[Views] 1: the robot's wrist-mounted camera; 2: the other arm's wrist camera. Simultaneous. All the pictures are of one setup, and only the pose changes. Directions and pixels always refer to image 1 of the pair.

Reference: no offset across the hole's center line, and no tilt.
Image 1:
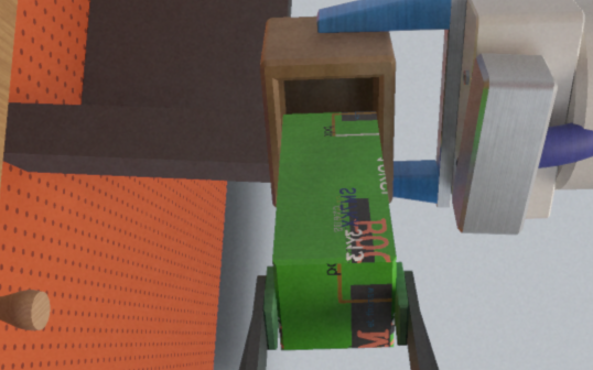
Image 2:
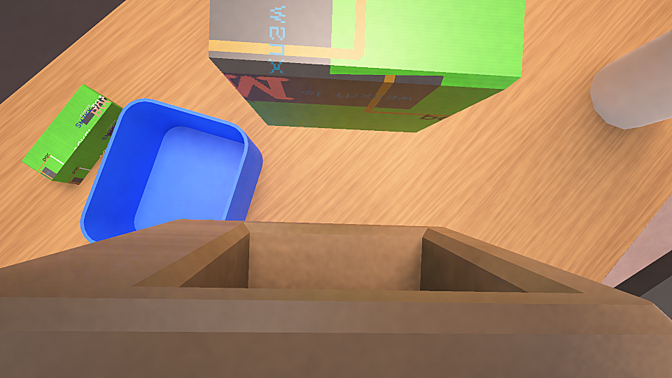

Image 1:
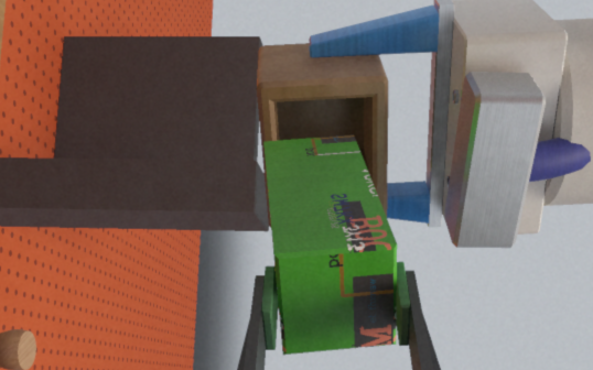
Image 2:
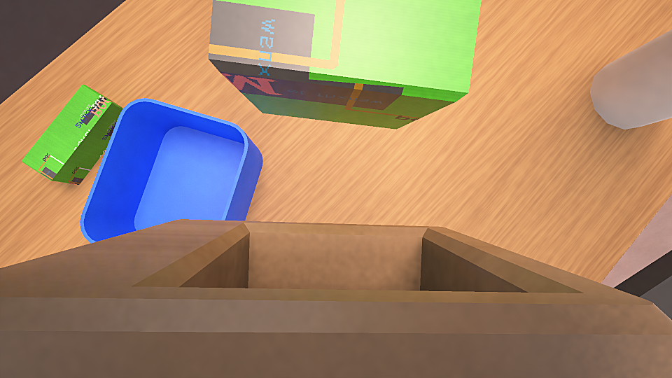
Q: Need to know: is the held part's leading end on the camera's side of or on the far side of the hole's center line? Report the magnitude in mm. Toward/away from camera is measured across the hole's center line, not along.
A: far side, 1.8 mm
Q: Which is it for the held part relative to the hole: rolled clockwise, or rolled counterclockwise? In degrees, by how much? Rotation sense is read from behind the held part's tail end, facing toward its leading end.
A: 0 degrees
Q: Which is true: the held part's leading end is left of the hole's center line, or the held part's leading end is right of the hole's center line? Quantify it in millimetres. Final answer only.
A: left, 6.1 mm
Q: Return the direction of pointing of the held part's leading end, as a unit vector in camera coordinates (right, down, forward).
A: [-0.10, -0.51, 0.86]
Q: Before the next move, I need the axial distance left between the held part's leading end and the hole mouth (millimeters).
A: 20.4 mm

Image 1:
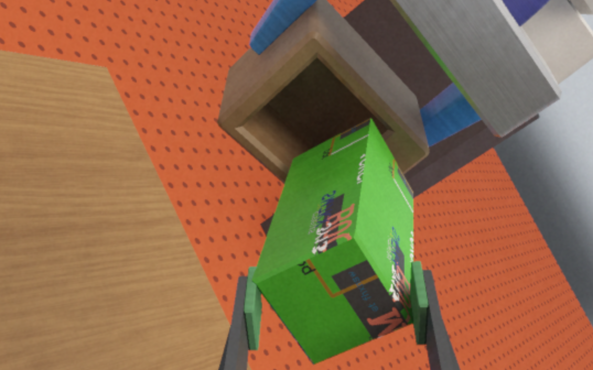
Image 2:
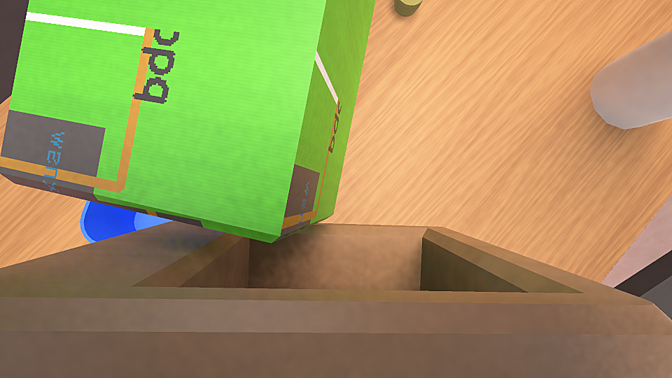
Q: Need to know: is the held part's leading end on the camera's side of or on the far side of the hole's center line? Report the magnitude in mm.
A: far side, 14.4 mm
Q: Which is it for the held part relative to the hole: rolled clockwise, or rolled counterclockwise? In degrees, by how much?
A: clockwise, 12 degrees
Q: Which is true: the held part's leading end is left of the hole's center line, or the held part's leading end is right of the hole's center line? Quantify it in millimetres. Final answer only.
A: right, 12.0 mm
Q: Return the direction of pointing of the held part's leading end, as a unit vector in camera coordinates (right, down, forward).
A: [0.09, -0.53, 0.84]
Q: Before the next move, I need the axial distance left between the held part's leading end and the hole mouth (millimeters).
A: 4.7 mm

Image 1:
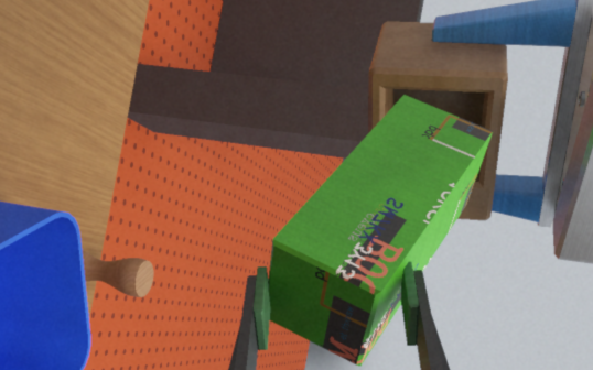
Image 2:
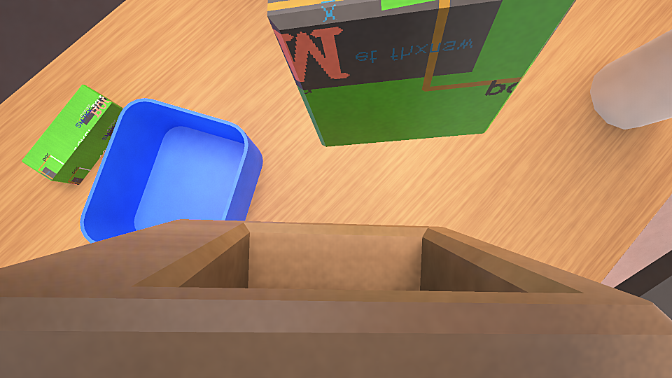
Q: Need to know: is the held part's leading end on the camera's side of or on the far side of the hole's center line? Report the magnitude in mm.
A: camera's side, 7.6 mm
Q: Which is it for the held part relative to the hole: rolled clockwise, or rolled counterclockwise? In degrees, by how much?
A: clockwise, 12 degrees
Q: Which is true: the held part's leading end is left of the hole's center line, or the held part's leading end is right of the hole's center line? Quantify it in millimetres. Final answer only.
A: right, 1.7 mm
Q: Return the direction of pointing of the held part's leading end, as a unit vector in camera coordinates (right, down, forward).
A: [0.47, -0.61, 0.64]
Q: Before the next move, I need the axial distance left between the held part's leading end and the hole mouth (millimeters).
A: 20.8 mm

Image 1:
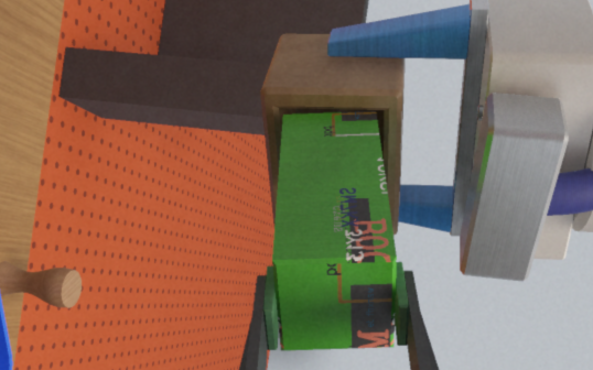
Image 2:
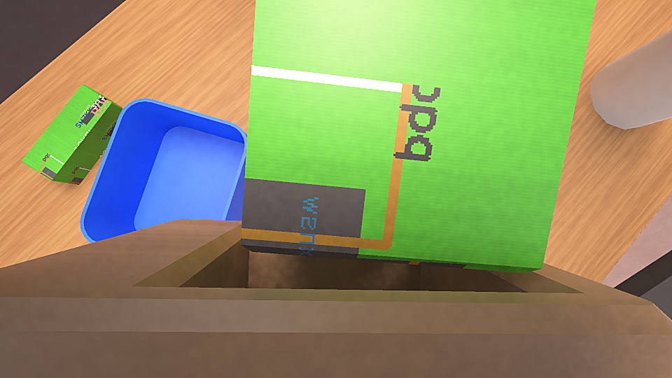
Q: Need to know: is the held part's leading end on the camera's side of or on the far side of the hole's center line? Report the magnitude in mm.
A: camera's side, 3.2 mm
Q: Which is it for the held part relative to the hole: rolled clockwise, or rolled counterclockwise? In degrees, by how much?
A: 0 degrees
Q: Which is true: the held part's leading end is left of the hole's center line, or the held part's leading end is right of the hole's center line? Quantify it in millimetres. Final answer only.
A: left, 0.8 mm
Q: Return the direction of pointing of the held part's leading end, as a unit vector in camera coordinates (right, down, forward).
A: [-0.01, -0.62, 0.78]
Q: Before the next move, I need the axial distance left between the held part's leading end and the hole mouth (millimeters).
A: 2.5 mm

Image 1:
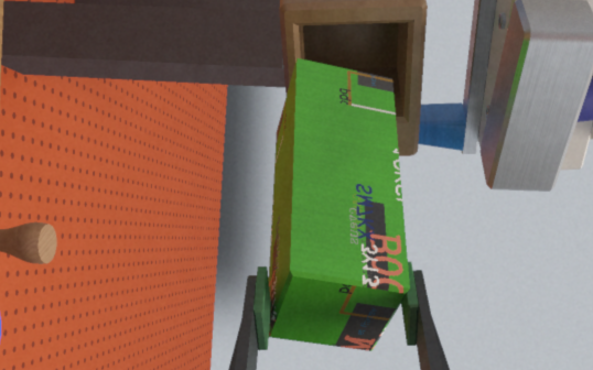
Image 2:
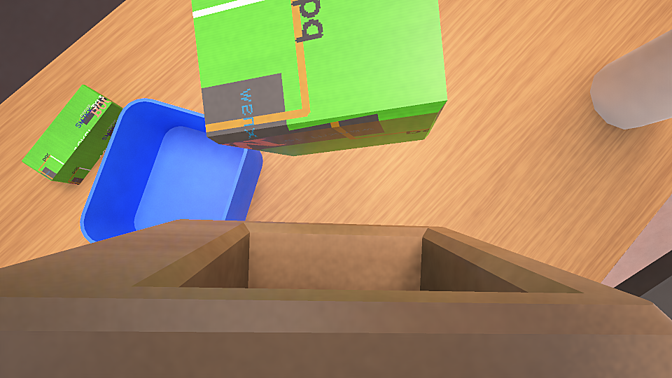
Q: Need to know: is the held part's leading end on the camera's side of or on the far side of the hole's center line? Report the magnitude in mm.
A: far side, 0.4 mm
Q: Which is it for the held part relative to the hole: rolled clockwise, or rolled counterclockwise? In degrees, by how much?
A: clockwise, 17 degrees
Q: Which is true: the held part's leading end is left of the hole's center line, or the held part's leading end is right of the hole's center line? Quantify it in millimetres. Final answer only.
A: left, 7.2 mm
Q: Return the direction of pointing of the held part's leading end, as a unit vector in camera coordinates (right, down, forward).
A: [0.00, -0.81, 0.59]
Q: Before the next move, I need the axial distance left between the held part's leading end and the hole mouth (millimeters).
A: 15.4 mm
